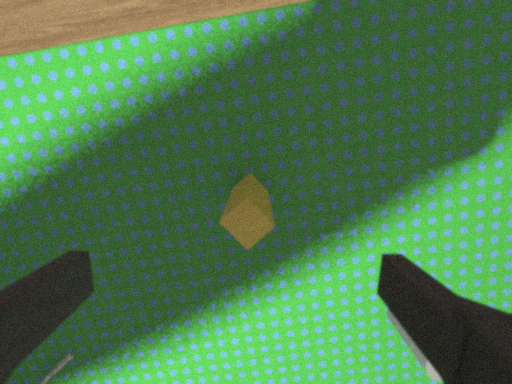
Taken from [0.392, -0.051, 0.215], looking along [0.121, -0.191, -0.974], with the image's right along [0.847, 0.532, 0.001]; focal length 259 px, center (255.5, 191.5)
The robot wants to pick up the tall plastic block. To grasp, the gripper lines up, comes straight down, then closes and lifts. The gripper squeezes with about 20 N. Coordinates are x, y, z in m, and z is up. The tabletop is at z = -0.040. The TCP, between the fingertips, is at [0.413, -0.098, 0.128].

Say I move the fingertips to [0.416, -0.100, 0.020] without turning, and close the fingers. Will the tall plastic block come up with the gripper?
Yes.

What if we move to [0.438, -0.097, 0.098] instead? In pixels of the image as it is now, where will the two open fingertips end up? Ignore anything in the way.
[176, 263] and [392, 265]
